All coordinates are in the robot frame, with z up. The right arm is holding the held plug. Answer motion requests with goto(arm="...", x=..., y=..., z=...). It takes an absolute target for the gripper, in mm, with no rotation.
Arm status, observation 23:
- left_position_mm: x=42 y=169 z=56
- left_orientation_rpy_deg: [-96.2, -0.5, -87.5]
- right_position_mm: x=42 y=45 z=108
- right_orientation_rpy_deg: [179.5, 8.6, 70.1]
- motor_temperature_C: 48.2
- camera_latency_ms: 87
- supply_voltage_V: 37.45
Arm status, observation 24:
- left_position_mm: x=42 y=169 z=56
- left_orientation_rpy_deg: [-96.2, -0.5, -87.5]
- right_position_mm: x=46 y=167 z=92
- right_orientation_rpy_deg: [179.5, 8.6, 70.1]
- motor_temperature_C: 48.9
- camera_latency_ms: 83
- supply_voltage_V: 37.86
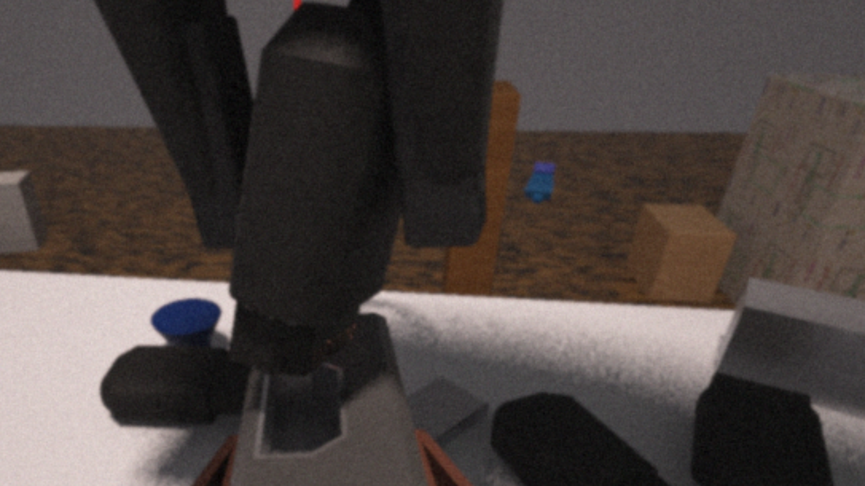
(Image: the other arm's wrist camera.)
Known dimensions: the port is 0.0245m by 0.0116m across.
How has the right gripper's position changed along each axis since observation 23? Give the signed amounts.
x=4 y=122 z=-16

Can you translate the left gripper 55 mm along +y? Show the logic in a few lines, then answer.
Now at x=42 y=169 z=56
Move by x=0 y=55 z=0
x: 42 + 0 = 42
y: 169 + 55 = 224
z: 56 + 0 = 56
Final answer: goto(arm="left", x=42, y=224, z=56)
